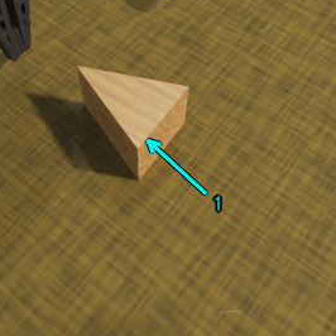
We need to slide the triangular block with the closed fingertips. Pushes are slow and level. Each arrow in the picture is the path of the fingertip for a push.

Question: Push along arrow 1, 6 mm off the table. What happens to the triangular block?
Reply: It slides along with almost no turn.
